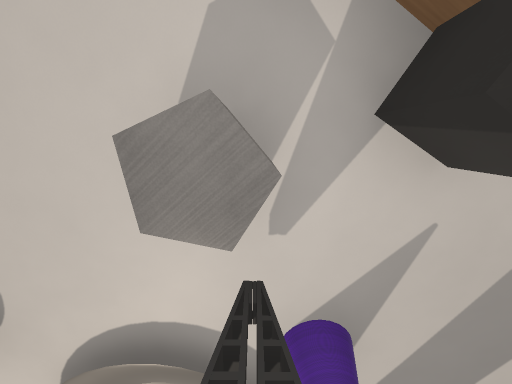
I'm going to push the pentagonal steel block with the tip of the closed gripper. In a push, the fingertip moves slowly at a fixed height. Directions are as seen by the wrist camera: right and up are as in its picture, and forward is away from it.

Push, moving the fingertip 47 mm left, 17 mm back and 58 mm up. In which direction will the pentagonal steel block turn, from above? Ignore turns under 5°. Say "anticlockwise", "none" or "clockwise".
clockwise

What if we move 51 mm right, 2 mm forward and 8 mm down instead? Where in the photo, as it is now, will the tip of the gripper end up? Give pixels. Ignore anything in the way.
(339, 303)

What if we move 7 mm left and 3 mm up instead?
(240, 286)

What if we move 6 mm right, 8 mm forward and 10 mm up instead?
(262, 267)

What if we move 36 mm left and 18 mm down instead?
(191, 322)

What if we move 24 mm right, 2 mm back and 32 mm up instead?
(294, 237)

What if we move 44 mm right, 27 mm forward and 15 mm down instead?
(314, 291)
